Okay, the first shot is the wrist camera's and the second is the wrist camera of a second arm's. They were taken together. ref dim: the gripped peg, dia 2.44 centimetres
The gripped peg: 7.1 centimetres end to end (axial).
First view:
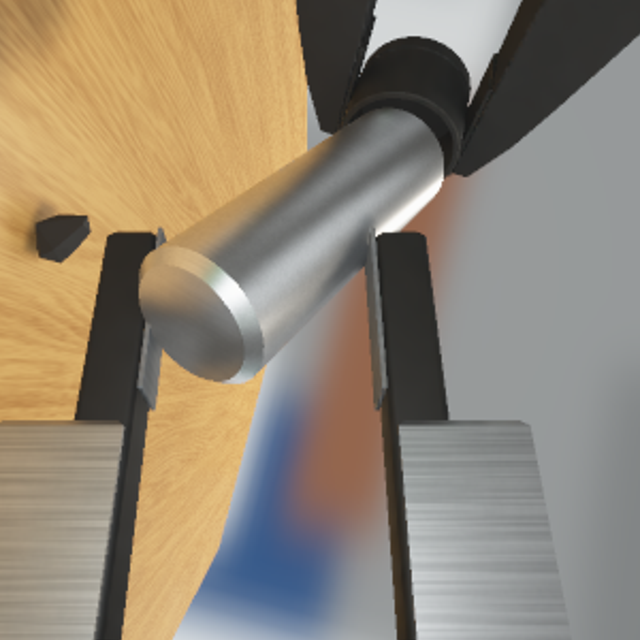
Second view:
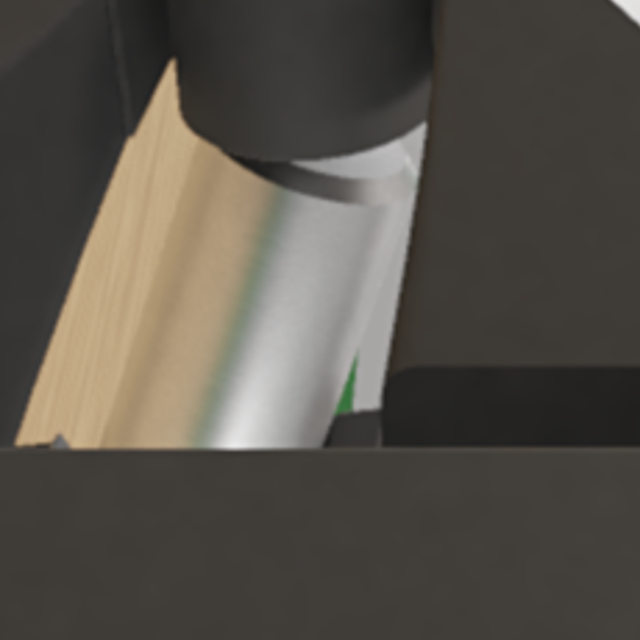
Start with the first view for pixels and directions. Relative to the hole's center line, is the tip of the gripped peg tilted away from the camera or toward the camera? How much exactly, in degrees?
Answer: 11° away

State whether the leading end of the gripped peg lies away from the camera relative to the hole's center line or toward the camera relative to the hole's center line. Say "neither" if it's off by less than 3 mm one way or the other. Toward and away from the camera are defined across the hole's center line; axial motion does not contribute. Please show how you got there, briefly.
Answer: The first view: tip at (396, 158), hole at (397, 146)
The second view: tip at (318, 132), hole at (312, 95)
Let g be the gap along the axis, d the offset away from the first view's camera, and s the offset to the right in the first view
s ≈ 0.5 mm
In the first view it looks 2.6 mm out along the axis: 0.61 g + 0.8 d = 2.6
In the second view it looks 4.0 mm out along the axis: 0.88 g - 0.46 d + 0.11 s = 4.0
Solving: g = 4.4 mm, d = -0.1 mm
Answer: neither

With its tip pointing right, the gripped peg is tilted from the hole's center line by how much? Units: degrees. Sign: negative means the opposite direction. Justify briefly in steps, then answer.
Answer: Tip at (396, 158)
50 mm back along its center line: (270, 259)
If it were straight, that would be at (347, 330)
The difference has a component of 91.5 px left
At about 5.73 px/mm, that's 91.5 / 5.73 = 16.0 mm
Its tail end leans asin(16.0 / 50) = 19° that way, so its tip points right
Answer: 19
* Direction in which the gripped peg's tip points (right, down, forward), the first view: [0.54, -0.46, 0.70]
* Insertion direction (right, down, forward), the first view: [0.28, -0.71, 0.64]
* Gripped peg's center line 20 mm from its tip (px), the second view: (264, 290)
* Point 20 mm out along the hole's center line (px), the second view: (320, 250)
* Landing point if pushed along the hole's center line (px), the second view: (316, 96)
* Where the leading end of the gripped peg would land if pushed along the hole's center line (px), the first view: (399, 146)
